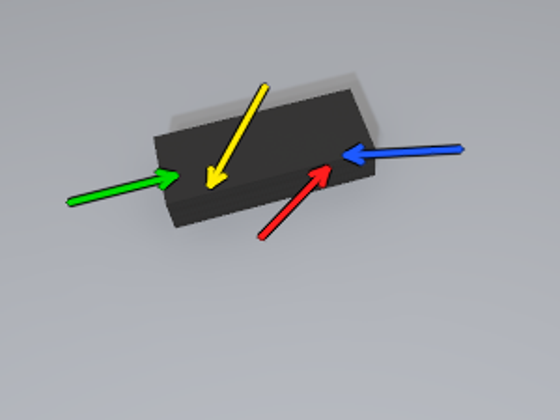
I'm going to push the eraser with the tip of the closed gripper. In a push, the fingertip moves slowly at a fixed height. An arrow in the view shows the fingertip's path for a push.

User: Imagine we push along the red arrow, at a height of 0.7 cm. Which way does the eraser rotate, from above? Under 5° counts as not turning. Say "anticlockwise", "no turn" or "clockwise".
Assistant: anticlockwise
